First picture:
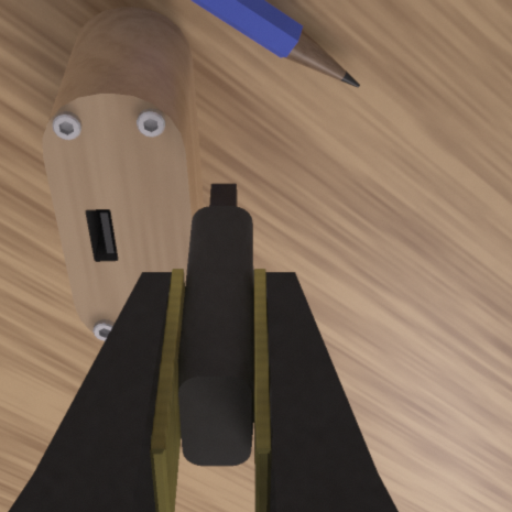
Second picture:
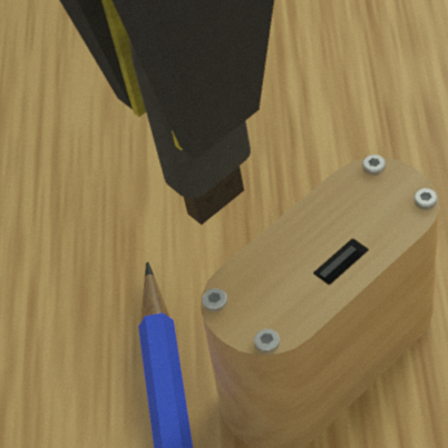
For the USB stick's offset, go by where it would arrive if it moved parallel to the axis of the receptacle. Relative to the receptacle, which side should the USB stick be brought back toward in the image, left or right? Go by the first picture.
Left

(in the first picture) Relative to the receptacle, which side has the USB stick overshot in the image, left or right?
Right

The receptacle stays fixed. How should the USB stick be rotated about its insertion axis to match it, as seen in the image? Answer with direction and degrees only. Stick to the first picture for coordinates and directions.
counterclockwise 2 degrees

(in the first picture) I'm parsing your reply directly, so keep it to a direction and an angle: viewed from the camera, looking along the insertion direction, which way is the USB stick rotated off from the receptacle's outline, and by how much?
clockwise 2°

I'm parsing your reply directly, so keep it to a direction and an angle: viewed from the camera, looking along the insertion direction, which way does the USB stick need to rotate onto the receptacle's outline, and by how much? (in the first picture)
counterclockwise 2°

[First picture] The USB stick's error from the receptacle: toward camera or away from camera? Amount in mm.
Toward camera, 15.1 mm.

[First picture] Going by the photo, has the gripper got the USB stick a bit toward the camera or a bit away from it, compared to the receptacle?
A bit toward the camera, 15.1 mm.

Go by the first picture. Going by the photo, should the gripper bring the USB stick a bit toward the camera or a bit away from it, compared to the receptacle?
A bit away from the camera, 15.1 mm.

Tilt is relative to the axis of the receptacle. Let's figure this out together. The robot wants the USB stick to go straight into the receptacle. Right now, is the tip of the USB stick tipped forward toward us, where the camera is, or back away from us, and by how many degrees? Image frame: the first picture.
Back away from us, 3 degrees.
